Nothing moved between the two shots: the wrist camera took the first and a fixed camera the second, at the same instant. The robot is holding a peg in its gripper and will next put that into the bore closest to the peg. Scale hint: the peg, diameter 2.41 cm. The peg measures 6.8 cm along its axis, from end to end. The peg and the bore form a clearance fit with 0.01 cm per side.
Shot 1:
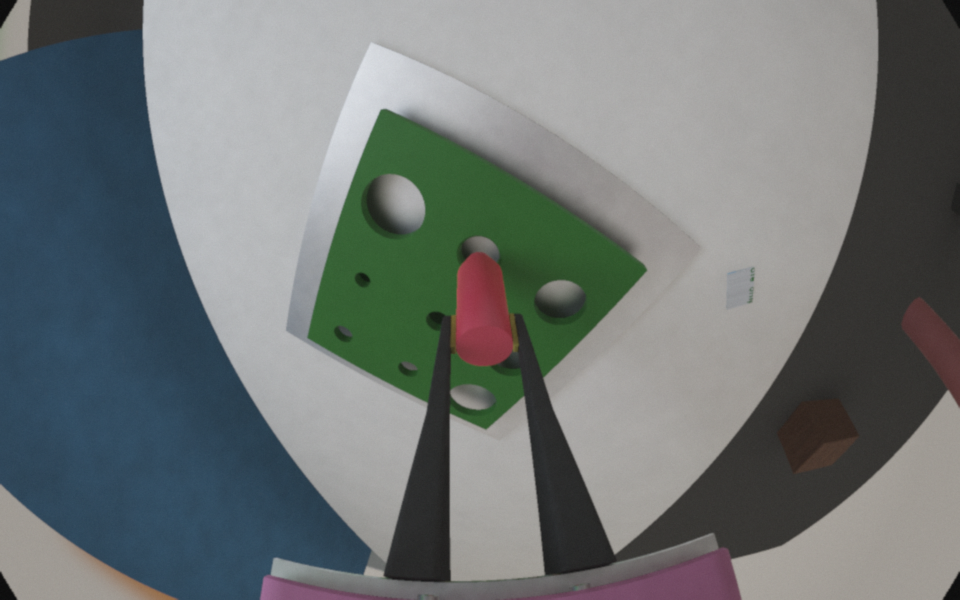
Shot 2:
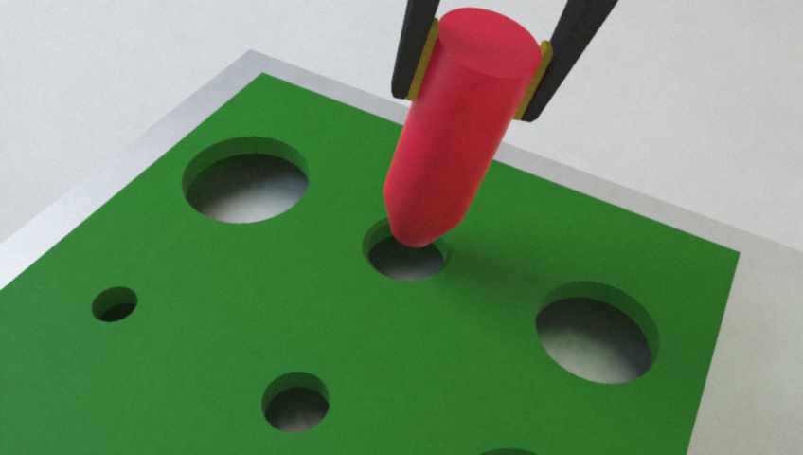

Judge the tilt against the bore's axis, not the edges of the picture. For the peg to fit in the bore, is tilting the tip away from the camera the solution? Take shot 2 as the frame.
No
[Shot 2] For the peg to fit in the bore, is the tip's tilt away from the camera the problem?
Yes
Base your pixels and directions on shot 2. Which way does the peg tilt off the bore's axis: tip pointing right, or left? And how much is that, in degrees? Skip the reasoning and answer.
Left, 11°
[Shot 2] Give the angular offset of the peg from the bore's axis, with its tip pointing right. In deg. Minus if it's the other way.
-11
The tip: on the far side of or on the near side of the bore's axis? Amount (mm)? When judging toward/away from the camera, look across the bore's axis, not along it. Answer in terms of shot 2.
Far side, 0.3 mm
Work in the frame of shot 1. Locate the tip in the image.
(478, 261)
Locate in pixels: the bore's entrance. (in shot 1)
(478, 256)
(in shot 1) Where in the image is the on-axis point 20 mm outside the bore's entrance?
(473, 272)
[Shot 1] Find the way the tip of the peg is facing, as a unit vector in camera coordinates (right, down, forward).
[-0.04, -0.61, 0.79]
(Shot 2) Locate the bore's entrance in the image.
(407, 246)
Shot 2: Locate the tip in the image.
(412, 229)
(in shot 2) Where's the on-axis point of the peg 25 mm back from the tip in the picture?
(436, 172)
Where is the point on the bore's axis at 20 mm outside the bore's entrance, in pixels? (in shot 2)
(411, 199)
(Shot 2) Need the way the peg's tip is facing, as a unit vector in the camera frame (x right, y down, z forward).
[-0.23, 0.60, 0.76]
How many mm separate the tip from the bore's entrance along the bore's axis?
7.7 mm
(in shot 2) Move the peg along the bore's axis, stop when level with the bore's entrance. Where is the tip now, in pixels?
(411, 246)
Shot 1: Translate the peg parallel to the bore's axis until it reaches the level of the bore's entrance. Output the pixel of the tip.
(480, 256)
